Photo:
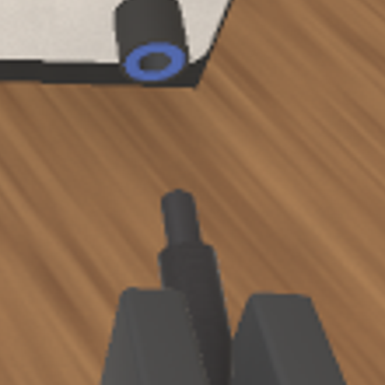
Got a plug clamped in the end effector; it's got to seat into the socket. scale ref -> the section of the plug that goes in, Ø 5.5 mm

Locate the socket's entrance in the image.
[154, 62]

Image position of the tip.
[176, 195]

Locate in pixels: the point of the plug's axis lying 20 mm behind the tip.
[195, 308]

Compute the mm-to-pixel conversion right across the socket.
5.6

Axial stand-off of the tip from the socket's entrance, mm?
29 mm

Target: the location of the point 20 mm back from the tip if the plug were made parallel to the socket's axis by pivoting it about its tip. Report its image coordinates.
[195, 308]

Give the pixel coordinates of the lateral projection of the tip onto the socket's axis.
[176, 196]

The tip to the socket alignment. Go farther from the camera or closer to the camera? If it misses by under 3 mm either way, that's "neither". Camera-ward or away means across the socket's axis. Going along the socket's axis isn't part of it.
neither
